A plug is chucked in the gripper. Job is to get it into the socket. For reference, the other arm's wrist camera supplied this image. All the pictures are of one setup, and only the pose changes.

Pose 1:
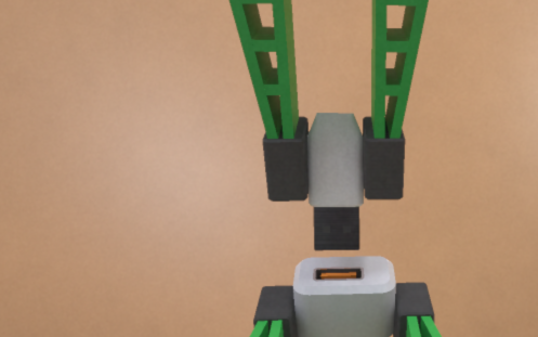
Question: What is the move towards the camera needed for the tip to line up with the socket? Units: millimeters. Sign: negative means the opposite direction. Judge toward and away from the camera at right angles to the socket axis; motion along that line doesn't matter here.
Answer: 0

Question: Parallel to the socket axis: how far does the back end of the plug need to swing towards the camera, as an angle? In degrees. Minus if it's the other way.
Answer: 18.2

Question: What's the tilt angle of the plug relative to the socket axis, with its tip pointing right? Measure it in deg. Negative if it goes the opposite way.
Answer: -1.0

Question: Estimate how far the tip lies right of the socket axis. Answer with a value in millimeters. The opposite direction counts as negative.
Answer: 0
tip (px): (337,248)
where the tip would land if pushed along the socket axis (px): (338,273)

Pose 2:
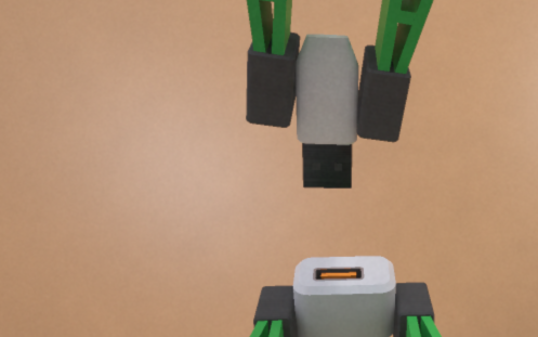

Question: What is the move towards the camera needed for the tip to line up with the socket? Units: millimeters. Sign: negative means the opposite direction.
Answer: 1

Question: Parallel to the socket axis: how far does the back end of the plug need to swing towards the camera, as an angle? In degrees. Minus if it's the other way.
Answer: 4.0

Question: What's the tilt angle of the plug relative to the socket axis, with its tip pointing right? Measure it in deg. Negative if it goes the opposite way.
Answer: -2.0

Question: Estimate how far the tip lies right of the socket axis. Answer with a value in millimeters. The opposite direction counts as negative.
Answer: -2
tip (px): (327,185)
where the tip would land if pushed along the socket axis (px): (331,272)

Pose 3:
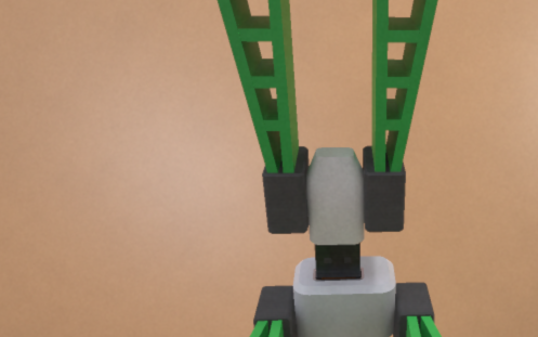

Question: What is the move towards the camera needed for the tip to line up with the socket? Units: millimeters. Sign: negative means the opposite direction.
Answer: 0

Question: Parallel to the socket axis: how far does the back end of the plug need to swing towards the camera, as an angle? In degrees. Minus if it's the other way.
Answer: 0.0

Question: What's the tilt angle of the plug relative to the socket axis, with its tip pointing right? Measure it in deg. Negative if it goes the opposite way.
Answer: 0.0

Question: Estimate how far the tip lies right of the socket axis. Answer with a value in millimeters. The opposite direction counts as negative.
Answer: 0
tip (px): (338,273)
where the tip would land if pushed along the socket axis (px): (338,273)

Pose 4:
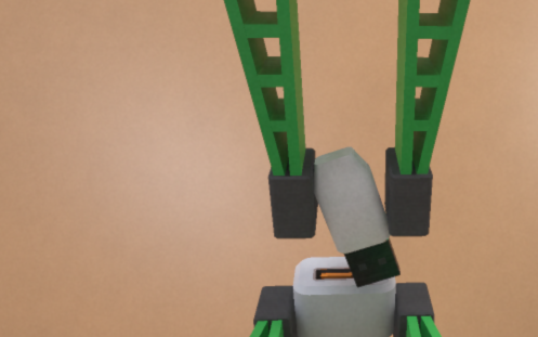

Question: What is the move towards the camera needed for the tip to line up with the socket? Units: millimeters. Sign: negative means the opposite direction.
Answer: -6

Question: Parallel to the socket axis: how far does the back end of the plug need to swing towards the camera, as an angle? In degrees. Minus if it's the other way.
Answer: 3.2

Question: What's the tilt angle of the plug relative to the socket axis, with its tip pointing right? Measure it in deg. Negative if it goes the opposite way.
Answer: 18.0

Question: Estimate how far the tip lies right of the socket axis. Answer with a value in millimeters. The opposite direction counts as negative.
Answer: 11
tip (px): (378,277)
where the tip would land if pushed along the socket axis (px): (378,286)

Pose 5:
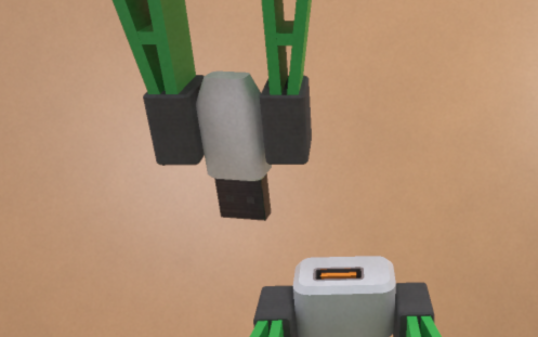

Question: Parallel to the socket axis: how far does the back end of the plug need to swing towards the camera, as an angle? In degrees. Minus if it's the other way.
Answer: 0.0

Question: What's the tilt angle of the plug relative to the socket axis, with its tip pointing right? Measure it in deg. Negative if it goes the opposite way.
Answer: 0.4

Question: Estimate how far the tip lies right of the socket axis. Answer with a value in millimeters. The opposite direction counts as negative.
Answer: -23
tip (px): (246,215)
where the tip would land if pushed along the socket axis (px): (253,274)
